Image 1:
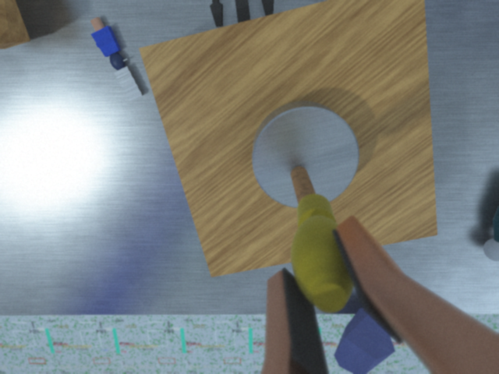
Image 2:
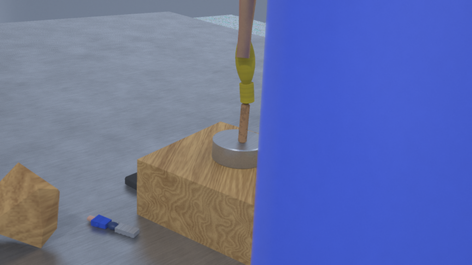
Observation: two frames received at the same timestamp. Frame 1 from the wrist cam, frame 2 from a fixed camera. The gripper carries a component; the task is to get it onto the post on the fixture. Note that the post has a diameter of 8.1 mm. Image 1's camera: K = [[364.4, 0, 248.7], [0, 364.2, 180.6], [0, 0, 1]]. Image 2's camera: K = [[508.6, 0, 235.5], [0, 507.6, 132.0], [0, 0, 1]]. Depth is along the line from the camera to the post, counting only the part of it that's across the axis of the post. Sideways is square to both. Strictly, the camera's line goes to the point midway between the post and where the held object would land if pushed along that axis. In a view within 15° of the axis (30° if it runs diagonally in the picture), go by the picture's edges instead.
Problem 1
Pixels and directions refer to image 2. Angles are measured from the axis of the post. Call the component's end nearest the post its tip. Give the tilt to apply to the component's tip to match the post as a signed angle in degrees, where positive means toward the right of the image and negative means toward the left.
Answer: -7.7°
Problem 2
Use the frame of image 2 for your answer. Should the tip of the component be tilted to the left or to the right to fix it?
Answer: The tip should be tilted to the left.
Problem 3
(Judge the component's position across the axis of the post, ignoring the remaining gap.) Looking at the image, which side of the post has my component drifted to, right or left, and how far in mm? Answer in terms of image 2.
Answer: Right, 1 mm
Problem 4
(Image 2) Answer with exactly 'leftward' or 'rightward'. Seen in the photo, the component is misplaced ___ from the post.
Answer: rightward
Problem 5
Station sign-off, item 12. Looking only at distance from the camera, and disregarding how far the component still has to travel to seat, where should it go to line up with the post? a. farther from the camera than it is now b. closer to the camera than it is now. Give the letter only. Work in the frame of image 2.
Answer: b
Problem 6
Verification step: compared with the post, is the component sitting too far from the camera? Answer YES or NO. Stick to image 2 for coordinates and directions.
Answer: YES
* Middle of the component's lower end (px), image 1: [314, 209]
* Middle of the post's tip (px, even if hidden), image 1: [309, 206]
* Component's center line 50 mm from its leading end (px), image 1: [326, 278]
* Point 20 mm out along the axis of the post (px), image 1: [318, 231]
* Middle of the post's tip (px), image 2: [245, 103]
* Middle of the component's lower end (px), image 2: [247, 101]
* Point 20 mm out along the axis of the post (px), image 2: [247, 82]
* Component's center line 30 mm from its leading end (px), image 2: [245, 68]
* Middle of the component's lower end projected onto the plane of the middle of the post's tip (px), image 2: [247, 103]
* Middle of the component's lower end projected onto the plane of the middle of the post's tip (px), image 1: [313, 207]
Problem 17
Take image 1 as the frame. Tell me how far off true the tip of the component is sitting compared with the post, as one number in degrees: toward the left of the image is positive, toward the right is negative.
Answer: -3.2°
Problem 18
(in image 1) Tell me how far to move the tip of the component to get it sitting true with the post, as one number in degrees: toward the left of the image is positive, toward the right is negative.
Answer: 3.2°
